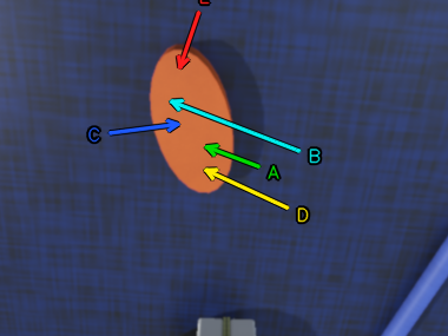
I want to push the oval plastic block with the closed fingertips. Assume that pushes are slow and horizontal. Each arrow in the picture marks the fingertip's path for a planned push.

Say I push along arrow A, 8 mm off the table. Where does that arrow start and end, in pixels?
From (258, 166) to (206, 147)

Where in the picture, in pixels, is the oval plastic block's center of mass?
(193, 121)

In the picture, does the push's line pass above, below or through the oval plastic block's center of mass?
Below it

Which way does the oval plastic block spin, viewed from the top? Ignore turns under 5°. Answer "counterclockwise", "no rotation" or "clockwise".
clockwise
